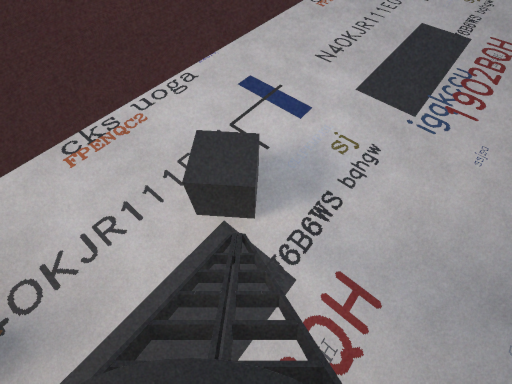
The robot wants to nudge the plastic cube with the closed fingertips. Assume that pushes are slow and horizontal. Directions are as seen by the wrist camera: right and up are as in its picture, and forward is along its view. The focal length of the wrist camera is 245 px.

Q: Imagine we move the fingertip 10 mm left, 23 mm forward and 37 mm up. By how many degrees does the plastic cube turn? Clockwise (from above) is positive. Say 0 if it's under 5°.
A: 0

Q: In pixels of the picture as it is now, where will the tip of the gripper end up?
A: (225, 177)

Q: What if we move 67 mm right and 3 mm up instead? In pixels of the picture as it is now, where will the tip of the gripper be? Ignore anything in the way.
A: (348, 232)

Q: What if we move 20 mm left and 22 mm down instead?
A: (204, 273)

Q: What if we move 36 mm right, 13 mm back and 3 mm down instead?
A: (301, 247)

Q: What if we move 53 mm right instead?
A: (326, 236)

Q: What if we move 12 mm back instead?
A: (235, 240)
